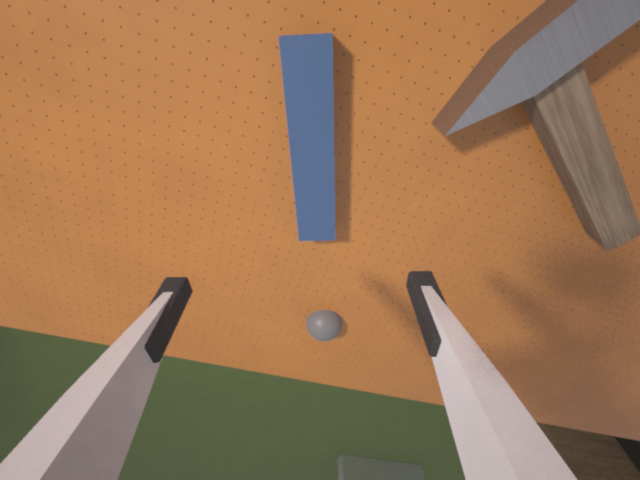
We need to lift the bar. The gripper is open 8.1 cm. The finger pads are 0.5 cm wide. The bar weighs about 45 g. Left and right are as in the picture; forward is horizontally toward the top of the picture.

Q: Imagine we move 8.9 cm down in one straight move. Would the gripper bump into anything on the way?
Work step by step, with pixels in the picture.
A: Path of the gripper's tip: [298, 281] to [306, 180]
Height above the table: 11.2 cm to 2.4 cm
Nothing is in the way.
Answer: No
